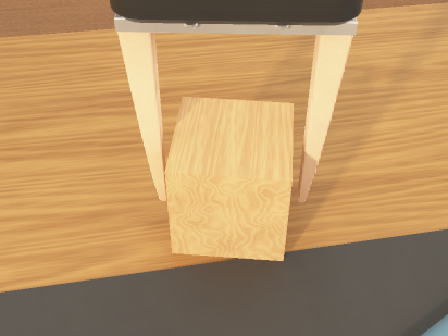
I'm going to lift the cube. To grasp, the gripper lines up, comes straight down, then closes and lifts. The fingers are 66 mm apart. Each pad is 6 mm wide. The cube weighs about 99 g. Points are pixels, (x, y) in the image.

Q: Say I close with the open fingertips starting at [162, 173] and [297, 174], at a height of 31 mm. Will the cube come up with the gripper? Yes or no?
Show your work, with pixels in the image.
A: Way in: clear.
The fingers overlap it by 24 mm from their tips.
Width at the pads: 54 mm
Once gripped, the pads press on it about 5° from head-on.
Weight: about 99 g
Center of mass: [232, 178], 1 mm horizontally from the middle of where it's gripped
The pads can hold that.
Answer: Yes
